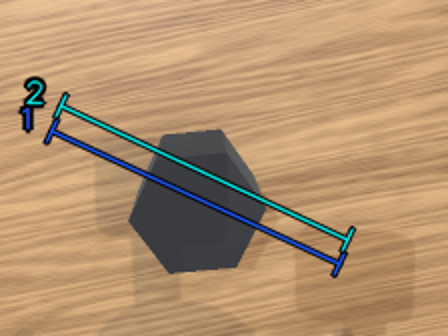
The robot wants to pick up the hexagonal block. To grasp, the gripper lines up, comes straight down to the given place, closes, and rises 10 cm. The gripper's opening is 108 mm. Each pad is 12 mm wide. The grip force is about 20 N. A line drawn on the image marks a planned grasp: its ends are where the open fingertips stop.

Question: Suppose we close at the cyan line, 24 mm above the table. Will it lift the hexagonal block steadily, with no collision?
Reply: Yes.
